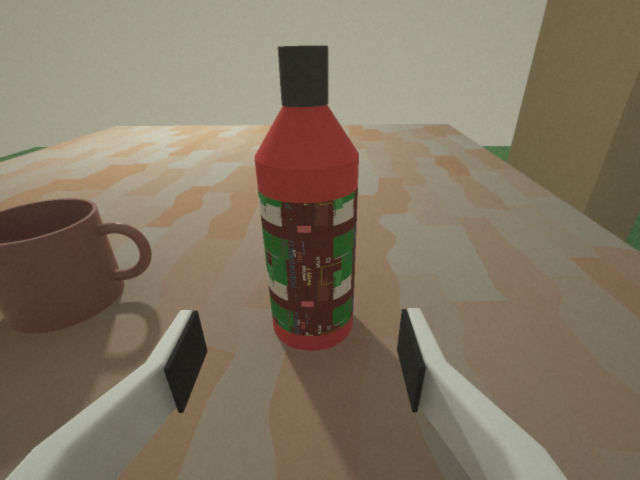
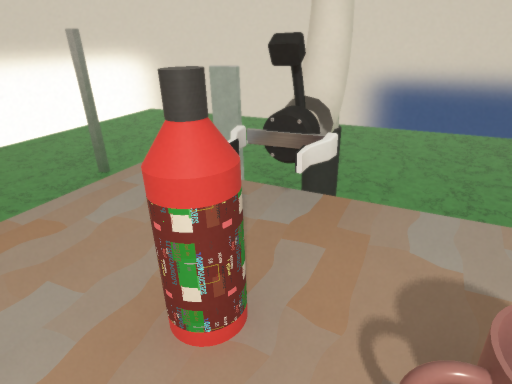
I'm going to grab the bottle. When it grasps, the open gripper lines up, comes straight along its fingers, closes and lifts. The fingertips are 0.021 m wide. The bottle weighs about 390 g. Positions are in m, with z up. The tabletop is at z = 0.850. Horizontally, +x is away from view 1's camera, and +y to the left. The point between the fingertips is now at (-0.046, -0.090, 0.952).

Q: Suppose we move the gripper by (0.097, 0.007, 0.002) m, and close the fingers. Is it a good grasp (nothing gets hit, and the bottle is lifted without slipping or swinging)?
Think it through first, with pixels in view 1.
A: Open fingertips: (238, 219) and (356, 217)
Their height above the table: 0.104 m
Way in: clear.
The fingers overlap it by 0.011 m from their tips.
They meet a corner or a slope.
That's too steep for friction to hold.
Answer: No.
